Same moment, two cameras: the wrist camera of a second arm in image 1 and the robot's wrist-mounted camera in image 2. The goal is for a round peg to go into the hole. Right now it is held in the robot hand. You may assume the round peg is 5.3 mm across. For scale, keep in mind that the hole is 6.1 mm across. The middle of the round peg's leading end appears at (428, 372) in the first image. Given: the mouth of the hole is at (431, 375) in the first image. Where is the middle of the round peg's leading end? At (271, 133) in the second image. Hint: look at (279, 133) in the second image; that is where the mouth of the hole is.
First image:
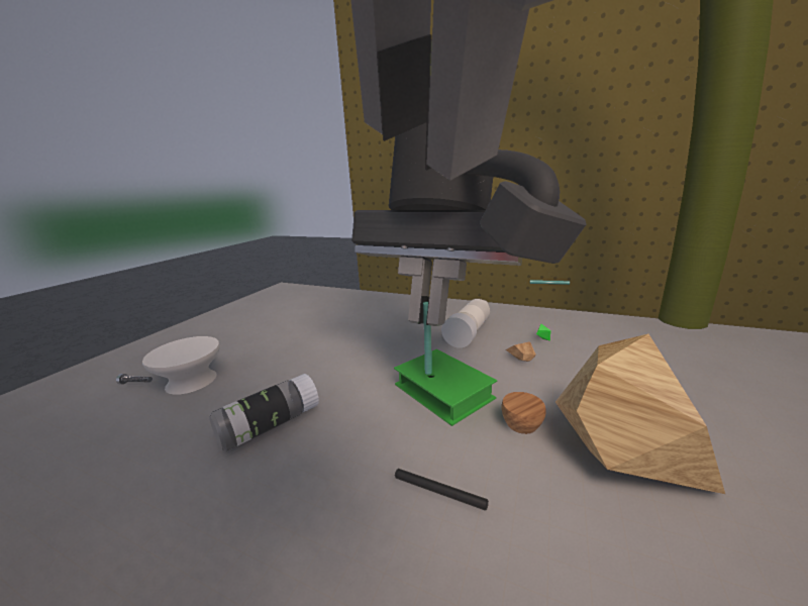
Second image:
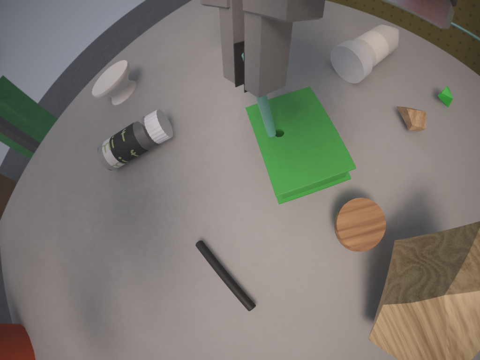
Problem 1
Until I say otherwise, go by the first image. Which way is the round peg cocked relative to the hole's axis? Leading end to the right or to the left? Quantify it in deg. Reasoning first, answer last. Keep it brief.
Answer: Leading end at (428, 372)
50 mm back along its center line: (427, 312)
If it were straight, that would be at (427, 312)
The difference has a component of 0.0 px to the right
At about 1.38 px/mm, that's 0.0 / 1.38 = 0.0 mm
Its rear end leans asin(0.0 / 50) = 0° that way
Answer: 0 deg
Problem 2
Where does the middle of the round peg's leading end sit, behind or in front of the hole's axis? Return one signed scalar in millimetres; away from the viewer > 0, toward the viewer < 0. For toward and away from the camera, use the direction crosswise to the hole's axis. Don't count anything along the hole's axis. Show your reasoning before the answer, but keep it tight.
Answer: The first image: leading end at (428, 372), hole at (431, 375)
The second image: leading end at (271, 133), hole at (279, 133)
Let g be the gap along the axis, d the offset away from the first image's camera, and s the offset to the right in the first image
s ≈ -2.0 mm
In the first image it looks 2.4 mm out along the axis: 0.84 g + 0.54 d = 2.4
In the second image it looks -4.4 mm across the axis (right is positive): 0.53 d + 0.85 s = -4.4
Solving: g = 6.1 mm, d = -5.1 mm
Answer: -5.1
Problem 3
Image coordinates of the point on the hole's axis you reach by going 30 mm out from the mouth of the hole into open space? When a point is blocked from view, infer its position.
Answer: (430, 341)
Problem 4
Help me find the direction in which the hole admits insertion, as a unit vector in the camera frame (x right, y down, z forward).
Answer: [0.04, 0.94, 0.35]
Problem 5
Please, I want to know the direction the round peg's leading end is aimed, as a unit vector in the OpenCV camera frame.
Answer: [0.04, 0.94, 0.35]
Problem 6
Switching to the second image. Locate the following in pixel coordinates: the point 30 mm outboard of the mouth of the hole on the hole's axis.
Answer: (271, 100)
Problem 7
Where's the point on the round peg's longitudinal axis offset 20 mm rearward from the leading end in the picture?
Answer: (265, 112)
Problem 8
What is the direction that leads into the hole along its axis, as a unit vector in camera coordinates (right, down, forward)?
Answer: [0.27, 0.37, 0.89]
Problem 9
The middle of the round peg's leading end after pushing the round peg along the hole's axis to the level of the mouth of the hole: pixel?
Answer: (273, 138)
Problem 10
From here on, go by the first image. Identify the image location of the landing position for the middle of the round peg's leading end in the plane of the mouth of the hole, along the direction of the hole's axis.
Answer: (428, 379)
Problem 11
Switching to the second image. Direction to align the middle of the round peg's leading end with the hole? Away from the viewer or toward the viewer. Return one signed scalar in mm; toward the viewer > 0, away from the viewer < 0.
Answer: -3.2
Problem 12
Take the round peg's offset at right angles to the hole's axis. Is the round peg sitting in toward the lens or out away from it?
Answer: in
